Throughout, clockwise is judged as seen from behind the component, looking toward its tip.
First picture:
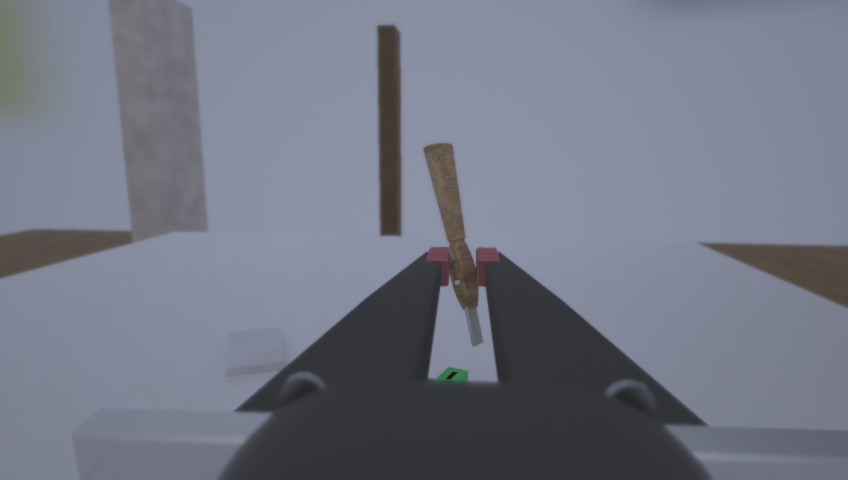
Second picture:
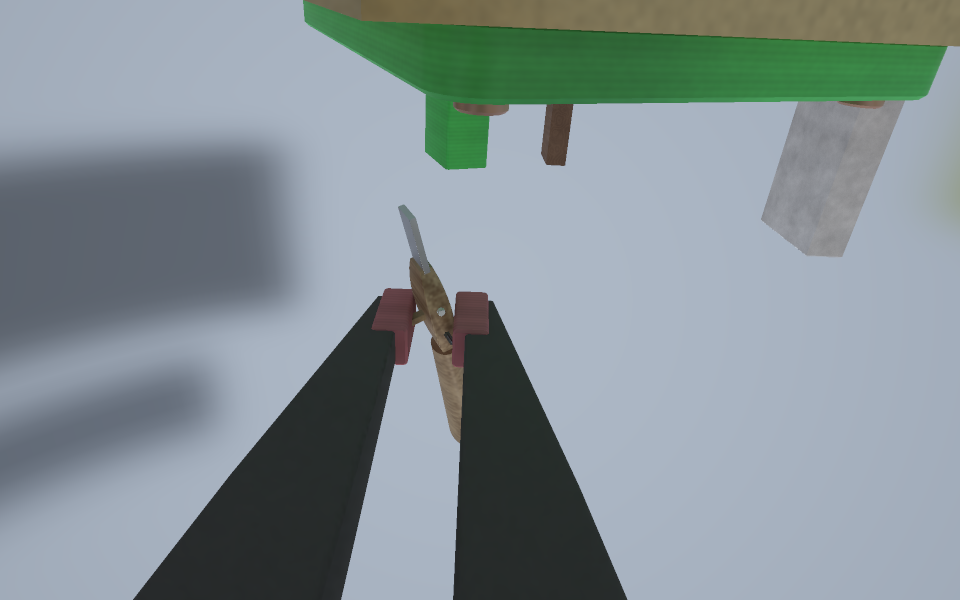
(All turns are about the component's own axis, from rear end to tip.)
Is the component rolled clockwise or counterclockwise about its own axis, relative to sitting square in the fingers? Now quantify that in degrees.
clockwise, 28 degrees

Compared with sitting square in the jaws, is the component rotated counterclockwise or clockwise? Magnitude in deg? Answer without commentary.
clockwise, 28 degrees
